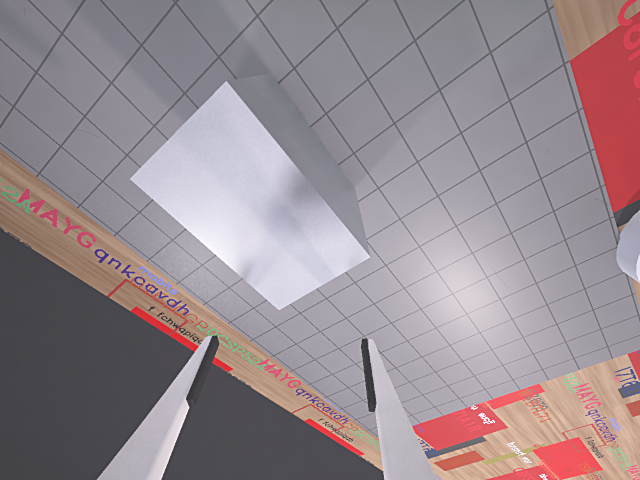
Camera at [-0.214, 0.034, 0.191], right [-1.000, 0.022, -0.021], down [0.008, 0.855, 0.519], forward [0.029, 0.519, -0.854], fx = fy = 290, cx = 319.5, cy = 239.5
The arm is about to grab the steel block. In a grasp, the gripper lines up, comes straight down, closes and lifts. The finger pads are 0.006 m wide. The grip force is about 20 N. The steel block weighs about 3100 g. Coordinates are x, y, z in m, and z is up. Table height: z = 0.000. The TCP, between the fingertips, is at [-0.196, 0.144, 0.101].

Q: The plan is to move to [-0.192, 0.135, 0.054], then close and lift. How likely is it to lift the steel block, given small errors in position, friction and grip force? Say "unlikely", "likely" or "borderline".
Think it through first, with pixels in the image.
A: Open fingertips: [235, 265] and [347, 266]
Their height above the table: 0.054 m
Way in: clear.
The fingers overlap it by 0.031 m from their tips.
They meet a corner or a slope.
That's too steep for friction to hold.
Answer: unlikely

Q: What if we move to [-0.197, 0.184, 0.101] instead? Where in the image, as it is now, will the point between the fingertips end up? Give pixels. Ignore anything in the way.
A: [298, 391]

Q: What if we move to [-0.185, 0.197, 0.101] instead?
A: [277, 405]

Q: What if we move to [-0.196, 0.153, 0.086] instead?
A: [294, 329]

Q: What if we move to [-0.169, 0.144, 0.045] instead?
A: [257, 268]

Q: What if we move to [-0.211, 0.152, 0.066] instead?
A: [323, 300]

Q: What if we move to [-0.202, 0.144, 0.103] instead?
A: [302, 343]

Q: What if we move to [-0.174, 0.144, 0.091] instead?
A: [247, 324]
